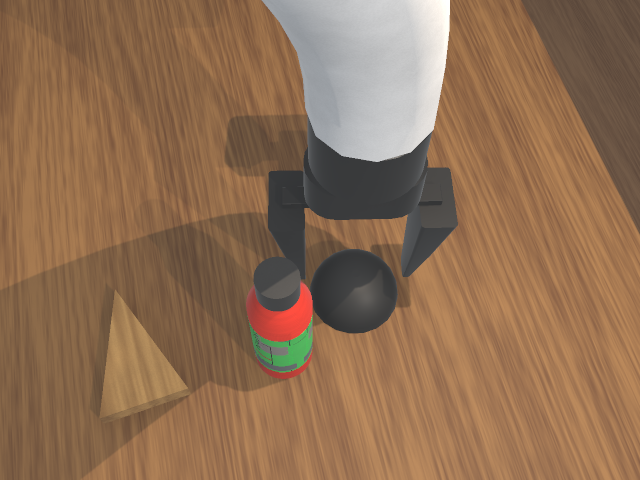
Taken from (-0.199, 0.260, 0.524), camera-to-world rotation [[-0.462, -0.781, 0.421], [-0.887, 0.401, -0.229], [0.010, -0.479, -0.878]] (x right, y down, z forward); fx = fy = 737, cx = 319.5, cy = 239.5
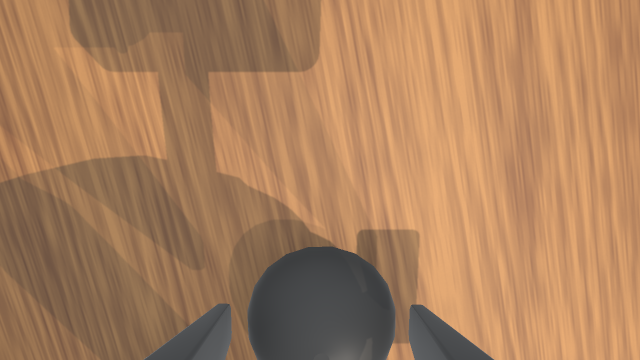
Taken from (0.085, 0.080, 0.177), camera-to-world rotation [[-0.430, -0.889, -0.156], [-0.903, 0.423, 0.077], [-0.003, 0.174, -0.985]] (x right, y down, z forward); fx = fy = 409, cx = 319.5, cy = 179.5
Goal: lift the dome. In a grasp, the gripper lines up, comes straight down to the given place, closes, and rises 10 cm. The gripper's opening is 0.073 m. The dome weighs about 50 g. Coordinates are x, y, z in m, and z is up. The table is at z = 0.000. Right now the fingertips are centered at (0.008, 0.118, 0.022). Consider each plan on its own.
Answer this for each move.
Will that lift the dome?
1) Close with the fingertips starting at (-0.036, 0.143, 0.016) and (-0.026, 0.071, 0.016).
No.
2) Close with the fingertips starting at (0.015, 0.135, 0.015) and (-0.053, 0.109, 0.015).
No.
